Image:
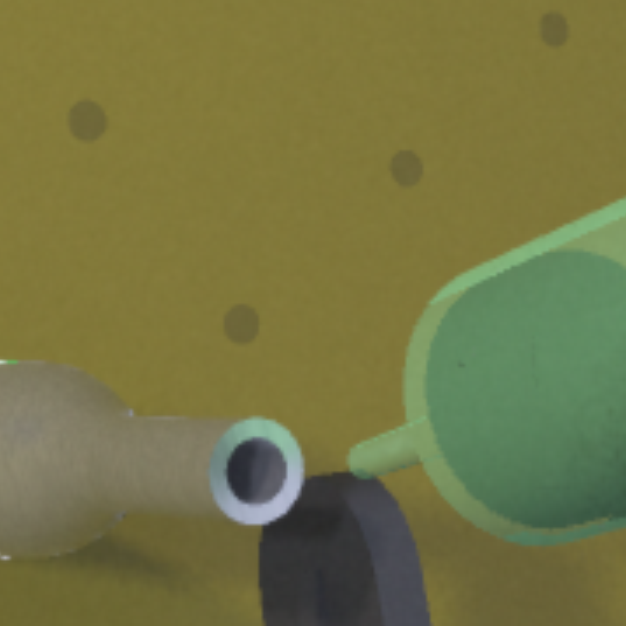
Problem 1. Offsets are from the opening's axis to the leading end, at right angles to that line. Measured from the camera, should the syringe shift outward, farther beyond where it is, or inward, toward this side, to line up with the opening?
Inward

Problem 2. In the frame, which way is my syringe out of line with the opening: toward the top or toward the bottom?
top

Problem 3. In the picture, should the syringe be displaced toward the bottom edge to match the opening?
Yes

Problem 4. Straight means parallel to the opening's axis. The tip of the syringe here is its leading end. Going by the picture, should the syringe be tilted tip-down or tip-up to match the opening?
tip-up

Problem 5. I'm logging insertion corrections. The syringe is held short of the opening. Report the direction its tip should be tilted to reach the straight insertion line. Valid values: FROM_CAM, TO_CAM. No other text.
TO_CAM
